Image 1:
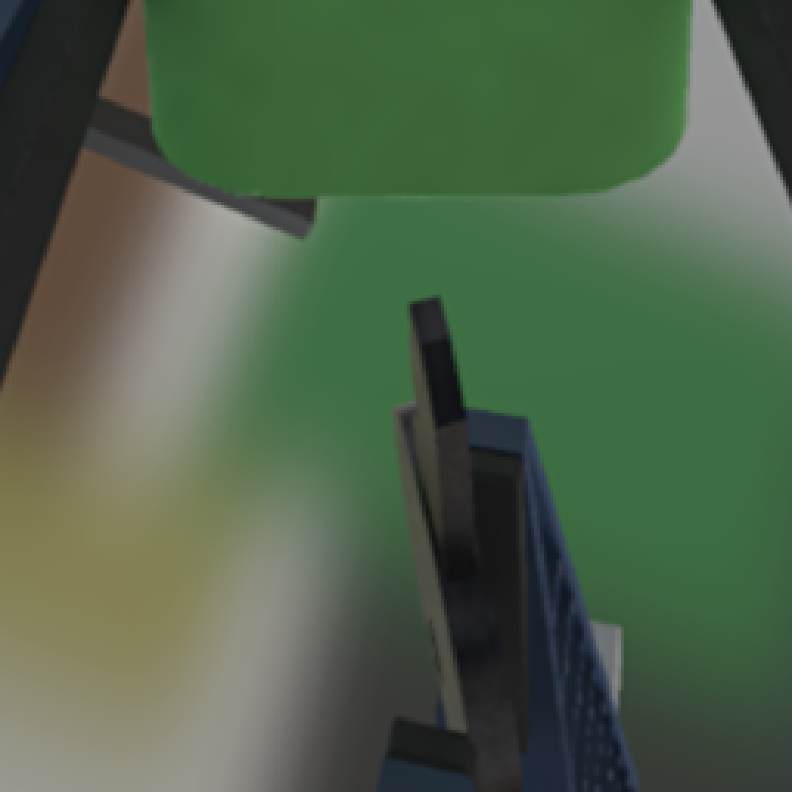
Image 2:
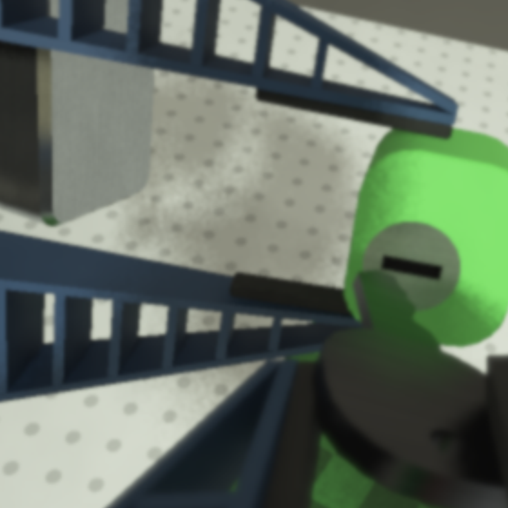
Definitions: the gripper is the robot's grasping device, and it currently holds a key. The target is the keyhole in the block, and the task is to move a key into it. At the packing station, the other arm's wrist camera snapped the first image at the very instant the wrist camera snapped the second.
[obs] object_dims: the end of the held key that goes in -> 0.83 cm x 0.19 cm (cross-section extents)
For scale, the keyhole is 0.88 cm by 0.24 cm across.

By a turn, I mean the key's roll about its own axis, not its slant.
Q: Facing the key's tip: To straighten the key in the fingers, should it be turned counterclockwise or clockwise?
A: clockwise
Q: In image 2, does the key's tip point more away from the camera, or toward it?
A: away
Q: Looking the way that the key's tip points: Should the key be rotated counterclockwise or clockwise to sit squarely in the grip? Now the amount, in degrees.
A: 26.5 deg counterclockwise
